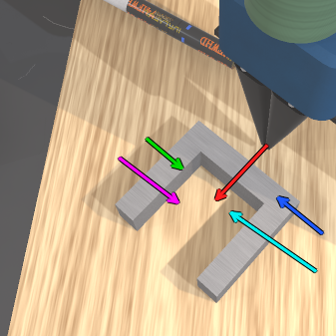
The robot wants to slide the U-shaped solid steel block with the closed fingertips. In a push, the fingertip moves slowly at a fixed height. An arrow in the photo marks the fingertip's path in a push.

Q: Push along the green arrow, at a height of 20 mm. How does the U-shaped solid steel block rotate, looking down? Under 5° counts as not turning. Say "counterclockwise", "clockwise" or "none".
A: none

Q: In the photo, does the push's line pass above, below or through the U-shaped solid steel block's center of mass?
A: Through it

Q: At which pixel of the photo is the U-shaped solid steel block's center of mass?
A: [215, 200]

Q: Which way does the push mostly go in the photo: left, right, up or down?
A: right

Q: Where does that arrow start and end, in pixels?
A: From [147, 139] to [181, 167]
